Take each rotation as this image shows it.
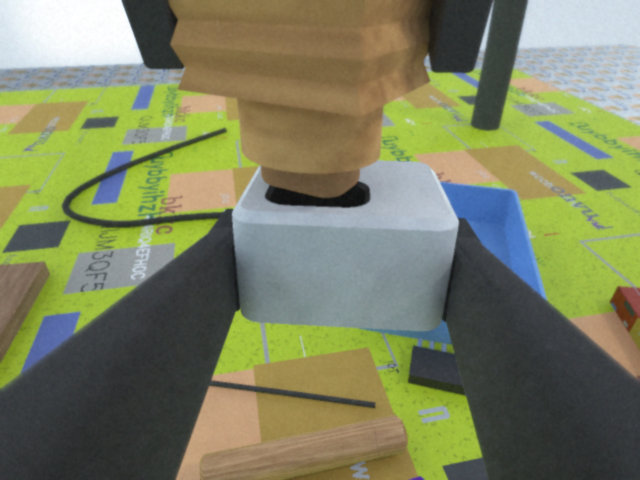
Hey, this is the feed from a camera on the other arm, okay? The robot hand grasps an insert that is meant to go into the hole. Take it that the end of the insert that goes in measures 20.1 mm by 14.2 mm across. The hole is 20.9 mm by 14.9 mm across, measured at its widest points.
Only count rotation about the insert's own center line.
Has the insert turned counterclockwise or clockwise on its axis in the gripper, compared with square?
Clockwise
